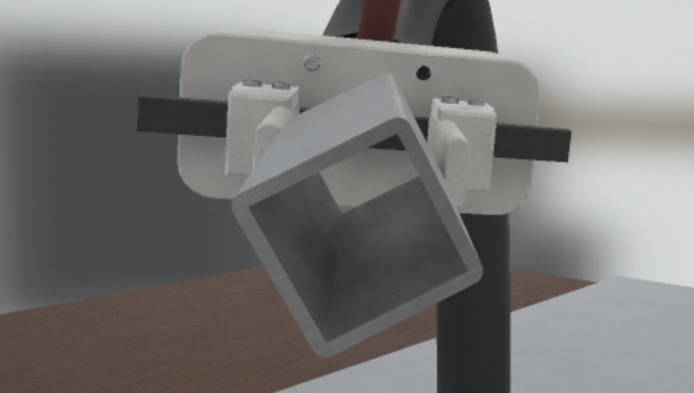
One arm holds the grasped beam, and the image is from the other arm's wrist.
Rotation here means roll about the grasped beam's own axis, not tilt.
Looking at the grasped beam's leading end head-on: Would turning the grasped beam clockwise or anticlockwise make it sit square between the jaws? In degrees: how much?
Clockwise, 31.2 degrees
